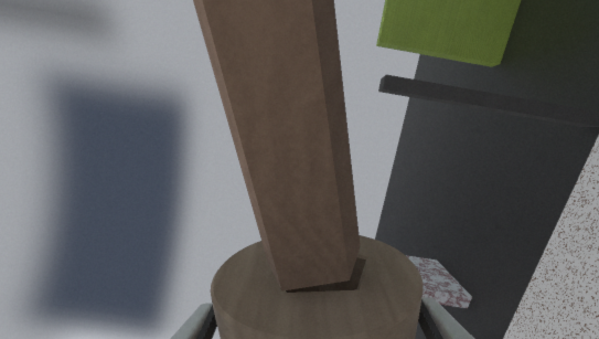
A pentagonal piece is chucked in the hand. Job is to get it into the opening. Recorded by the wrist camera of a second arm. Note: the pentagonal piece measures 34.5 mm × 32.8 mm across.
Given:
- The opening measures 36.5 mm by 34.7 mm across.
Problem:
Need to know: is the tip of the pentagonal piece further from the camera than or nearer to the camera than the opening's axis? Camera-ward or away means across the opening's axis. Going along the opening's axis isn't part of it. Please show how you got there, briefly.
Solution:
Tip at (313, 261), opening at (320, 266)
Gap along the axis ≈ 5.4 mm
Pushed straight in, it lands at (314, 275)
Its miss has a component of 8.3 px nearer to the camera
Scale that way ≈ 1.37 px/mm
Offset = 8.3 / 1.37 = 6.1 mm
So: nearer

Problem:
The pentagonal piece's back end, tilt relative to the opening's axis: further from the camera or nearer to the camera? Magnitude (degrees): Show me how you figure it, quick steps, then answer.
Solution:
If it were straight, the pentagonal piece would be seen about 62° from end-on
It's seen about 60° from end-on
Its back end leans 62 - 60 = 2° nearer to the camera, so its tip points further from the camera
So: nearer, 2°

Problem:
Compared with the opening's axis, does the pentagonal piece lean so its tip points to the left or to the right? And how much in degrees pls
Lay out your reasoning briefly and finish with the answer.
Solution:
Tip at (313, 261)
50 mm back along its center line: (282, 104)
If it were straight, that would be at (308, 101)
The difference has a component of 25.8 px to the left
At about 3.67 px/mm, that's 25.8 / 3.67 = 7.0 mm
Its back end leans asin(7.0 / 50) = 8° that way, so its tip points to the right
So: right, 8°

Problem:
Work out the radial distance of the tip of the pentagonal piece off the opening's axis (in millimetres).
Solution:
6.5 mm
